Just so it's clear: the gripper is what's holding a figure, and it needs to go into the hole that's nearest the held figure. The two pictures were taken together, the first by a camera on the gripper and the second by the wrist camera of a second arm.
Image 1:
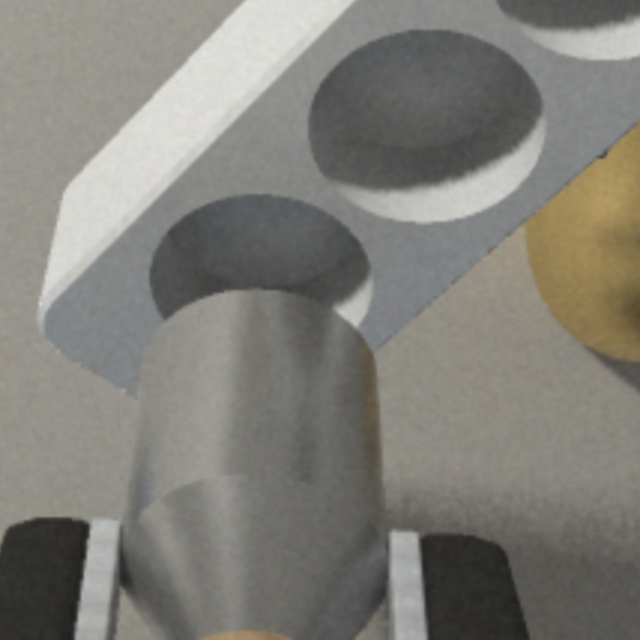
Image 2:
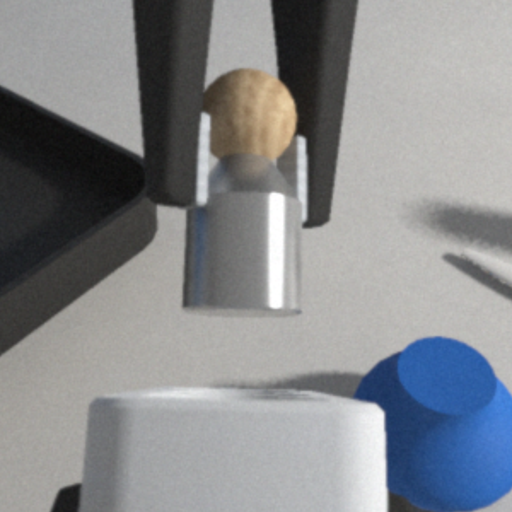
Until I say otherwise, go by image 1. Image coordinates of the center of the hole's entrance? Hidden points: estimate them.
(260, 283)
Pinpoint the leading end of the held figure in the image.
(259, 374)
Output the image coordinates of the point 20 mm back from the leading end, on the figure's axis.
(252, 601)
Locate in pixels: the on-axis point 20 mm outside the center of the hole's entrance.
(254, 472)
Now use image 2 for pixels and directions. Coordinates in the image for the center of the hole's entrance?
(236, 390)
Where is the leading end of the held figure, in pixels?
(242, 313)
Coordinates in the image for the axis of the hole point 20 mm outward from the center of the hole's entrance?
(240, 259)
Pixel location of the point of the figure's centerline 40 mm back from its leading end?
(247, 78)
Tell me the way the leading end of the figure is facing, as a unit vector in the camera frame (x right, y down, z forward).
[-0.02, 0.93, -0.37]
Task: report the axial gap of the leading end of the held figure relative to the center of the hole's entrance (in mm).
11 mm
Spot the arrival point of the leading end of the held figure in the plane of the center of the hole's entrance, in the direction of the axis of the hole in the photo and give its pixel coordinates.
(239, 390)
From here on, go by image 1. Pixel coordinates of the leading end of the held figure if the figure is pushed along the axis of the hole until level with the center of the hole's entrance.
(262, 274)
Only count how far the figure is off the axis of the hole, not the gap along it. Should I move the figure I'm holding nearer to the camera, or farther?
I should move it farther.
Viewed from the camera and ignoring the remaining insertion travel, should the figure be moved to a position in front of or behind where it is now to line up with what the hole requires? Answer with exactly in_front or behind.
behind
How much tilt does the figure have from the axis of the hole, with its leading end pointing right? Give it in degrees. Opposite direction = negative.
-0.2
